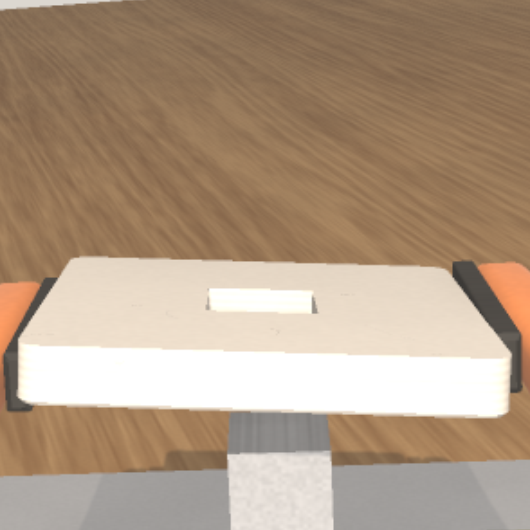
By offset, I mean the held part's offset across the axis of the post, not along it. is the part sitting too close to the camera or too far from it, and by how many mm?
too close to the camera, 1 mm
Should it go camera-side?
No.
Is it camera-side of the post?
Yes.
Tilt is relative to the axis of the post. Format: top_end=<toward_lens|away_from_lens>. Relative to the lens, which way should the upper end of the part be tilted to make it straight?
top_end=toward_lens
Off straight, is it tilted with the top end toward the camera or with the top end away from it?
Top away
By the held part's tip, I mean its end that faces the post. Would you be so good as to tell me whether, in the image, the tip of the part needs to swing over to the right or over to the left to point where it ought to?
It needs to swing 4° over to the right.
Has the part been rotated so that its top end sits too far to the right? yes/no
yes
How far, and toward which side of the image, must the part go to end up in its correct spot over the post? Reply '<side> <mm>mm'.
right 1mm
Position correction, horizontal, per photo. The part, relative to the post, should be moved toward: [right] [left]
Right
